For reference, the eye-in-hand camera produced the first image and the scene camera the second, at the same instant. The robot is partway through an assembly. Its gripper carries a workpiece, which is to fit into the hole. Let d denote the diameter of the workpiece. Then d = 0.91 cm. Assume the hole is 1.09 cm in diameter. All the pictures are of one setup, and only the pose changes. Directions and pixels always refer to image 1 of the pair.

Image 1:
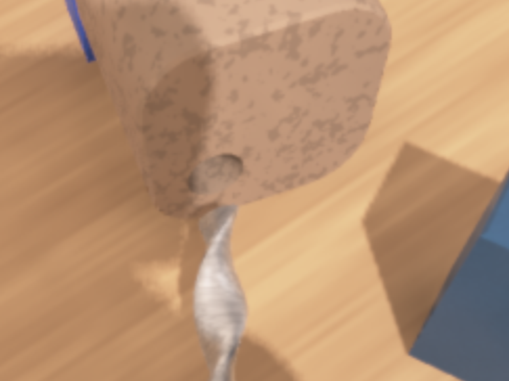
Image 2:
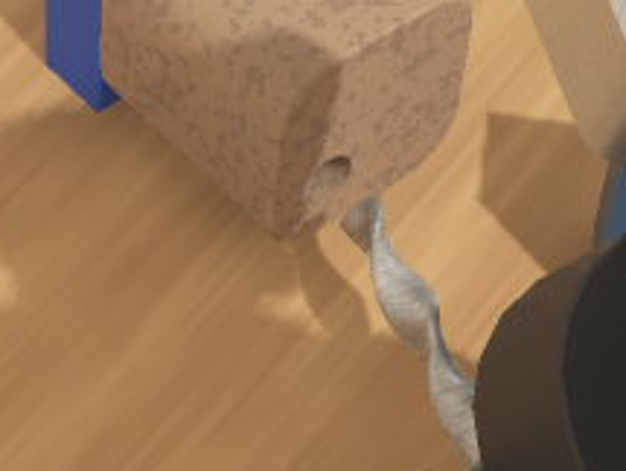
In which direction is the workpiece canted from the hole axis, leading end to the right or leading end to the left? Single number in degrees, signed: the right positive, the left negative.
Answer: 19

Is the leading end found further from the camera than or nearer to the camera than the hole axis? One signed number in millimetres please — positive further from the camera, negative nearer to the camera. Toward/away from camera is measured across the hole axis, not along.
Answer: -6.4

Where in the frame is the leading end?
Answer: [218, 216]

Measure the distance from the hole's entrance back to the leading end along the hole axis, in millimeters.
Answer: 11.8 mm

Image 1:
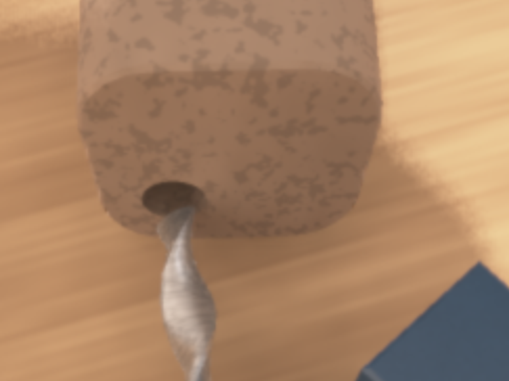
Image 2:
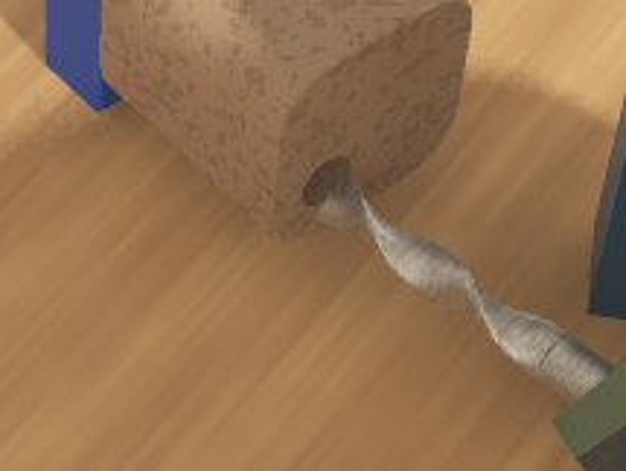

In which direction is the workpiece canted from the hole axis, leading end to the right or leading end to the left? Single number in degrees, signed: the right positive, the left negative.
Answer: -7

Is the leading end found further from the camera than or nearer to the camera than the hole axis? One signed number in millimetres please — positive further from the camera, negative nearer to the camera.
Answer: 2.7

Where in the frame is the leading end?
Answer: [175, 219]

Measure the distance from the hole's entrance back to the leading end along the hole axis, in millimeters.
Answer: 1.9 mm

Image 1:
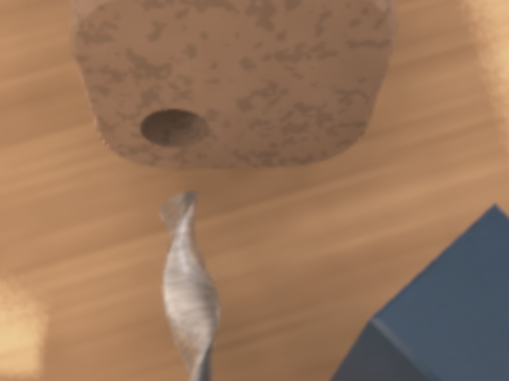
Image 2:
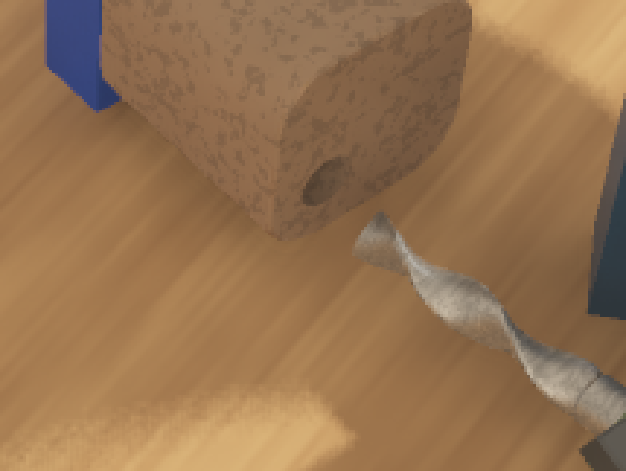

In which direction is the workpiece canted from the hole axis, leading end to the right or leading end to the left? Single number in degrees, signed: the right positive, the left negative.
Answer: -6

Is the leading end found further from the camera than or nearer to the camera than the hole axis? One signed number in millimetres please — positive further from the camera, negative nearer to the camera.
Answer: 3.9

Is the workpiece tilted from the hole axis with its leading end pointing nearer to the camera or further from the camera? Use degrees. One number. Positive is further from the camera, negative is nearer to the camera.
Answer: 1

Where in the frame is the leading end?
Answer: [178, 202]

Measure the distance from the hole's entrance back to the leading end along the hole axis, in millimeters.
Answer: 10.4 mm
